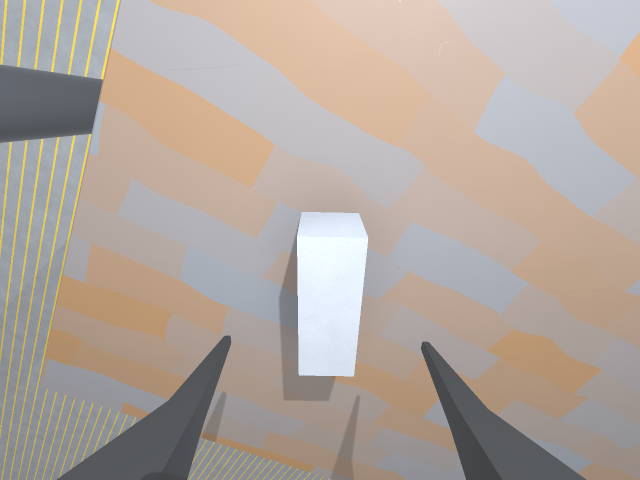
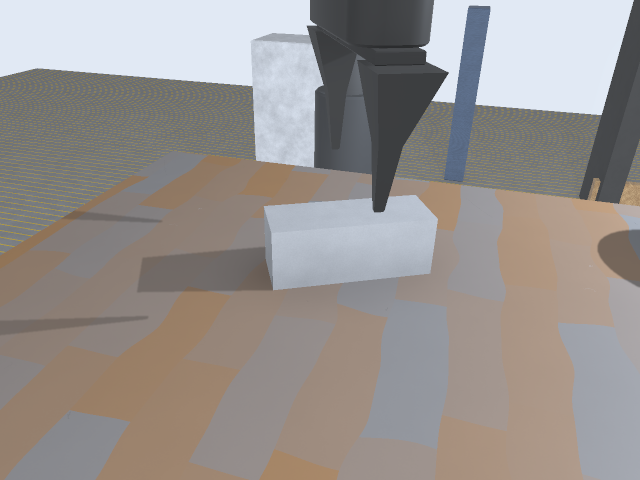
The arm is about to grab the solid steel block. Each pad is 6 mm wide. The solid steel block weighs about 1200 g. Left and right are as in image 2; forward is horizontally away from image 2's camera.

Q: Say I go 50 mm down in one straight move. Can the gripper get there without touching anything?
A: Yes.
